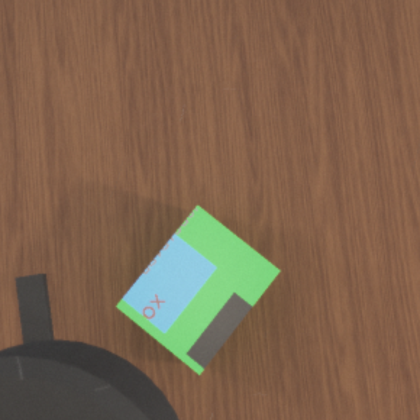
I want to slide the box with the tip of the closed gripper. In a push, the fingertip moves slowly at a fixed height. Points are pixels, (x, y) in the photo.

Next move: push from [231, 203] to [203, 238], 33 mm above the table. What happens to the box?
It slides, and turns counterclockwise by about 10° (seen from above).
